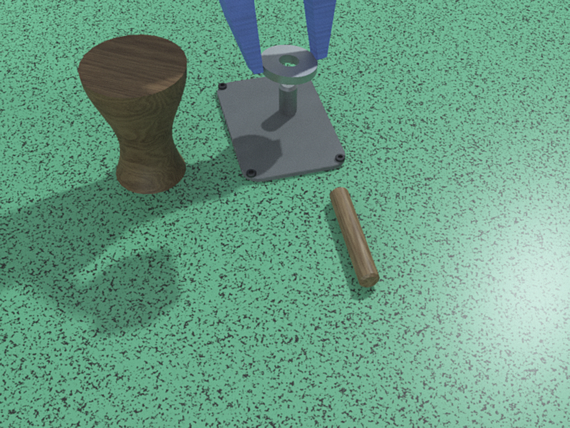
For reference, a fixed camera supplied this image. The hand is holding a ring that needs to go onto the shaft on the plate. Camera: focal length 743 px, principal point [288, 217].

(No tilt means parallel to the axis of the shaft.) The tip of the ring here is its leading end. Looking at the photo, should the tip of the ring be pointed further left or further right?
It should be pointed further right.
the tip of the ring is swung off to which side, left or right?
left
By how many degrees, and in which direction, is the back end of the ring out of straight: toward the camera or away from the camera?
2°, away from the camera
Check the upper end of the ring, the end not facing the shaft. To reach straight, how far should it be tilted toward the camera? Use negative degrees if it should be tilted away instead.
2°
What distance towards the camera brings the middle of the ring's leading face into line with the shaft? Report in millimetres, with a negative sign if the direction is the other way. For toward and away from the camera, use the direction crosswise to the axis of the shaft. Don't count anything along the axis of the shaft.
-13.5
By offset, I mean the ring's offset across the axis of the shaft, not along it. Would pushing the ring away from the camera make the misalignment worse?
No
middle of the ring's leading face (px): [288, 68]
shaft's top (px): [288, 83]
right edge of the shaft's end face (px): [294, 83]
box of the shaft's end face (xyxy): [281, 79, 294, 87]
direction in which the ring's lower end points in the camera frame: [-0.10, 0.71, 0.70]
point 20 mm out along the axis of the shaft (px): [288, 60]
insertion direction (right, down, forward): [-0.01, 0.68, 0.73]
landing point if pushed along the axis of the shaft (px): [287, 95]
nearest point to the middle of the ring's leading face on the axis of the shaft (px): [288, 56]
